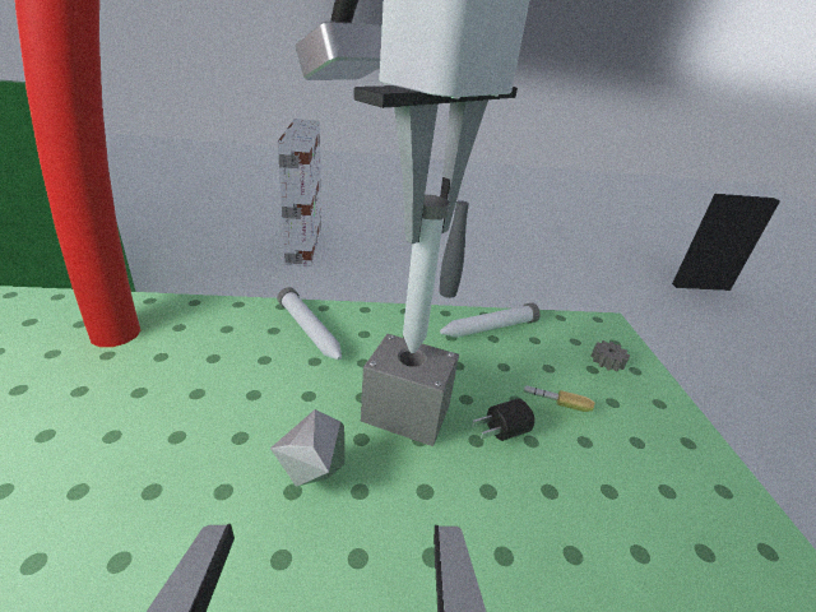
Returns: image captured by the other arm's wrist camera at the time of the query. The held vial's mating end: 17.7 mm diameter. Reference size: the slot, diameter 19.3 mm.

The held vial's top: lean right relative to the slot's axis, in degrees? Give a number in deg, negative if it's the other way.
0
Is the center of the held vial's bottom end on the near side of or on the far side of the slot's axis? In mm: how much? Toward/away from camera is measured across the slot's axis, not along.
0.3 mm to the far side
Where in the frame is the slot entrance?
(412, 357)
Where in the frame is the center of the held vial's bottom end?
(412, 351)
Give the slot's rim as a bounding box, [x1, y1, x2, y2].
[399, 349, 424, 365]
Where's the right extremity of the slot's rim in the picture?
(424, 358)
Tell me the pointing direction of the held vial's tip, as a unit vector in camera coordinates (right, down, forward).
[-0.09, 0.84, 0.54]
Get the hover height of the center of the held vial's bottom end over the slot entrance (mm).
5.3
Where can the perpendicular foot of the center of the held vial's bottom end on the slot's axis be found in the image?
(412, 351)
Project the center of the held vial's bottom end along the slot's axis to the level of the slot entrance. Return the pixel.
(412, 356)
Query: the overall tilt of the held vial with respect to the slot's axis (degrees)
0
